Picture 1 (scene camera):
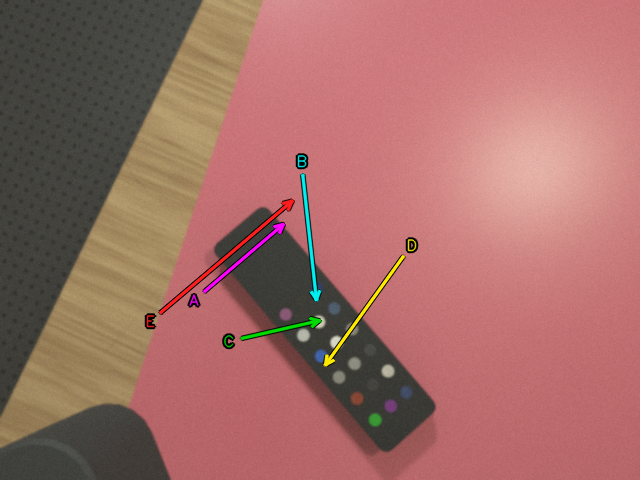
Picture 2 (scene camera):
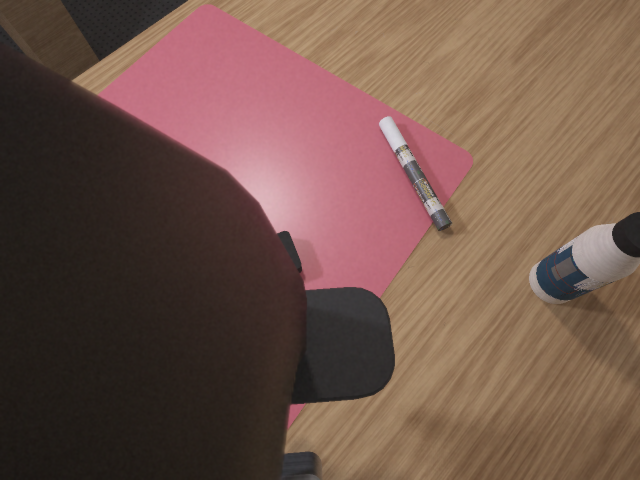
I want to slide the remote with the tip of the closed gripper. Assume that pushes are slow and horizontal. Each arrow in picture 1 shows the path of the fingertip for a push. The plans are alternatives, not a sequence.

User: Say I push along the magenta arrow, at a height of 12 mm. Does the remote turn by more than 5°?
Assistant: Yes.

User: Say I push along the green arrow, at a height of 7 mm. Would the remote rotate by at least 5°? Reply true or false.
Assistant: true

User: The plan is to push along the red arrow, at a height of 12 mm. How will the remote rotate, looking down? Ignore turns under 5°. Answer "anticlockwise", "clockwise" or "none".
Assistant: clockwise

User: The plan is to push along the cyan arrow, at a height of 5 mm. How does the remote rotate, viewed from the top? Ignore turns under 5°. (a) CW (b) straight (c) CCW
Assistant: c
